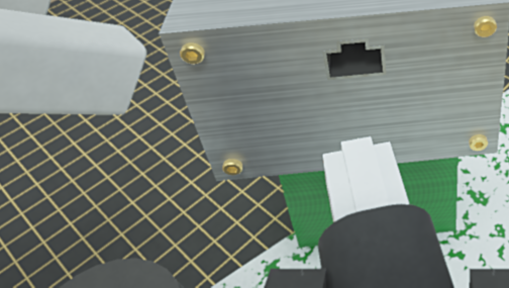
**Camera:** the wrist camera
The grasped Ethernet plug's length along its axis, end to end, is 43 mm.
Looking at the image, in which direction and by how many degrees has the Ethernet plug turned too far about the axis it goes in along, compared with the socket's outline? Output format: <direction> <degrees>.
clockwise 3
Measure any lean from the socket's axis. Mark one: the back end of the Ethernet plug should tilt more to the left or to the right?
left
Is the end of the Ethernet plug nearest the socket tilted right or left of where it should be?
left
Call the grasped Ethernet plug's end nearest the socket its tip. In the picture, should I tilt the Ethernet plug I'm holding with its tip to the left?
No
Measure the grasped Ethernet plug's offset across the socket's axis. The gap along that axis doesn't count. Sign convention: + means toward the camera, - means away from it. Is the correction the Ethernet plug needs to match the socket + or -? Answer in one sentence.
The correction is -.
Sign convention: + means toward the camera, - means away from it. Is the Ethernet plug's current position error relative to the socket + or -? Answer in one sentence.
The error is +.
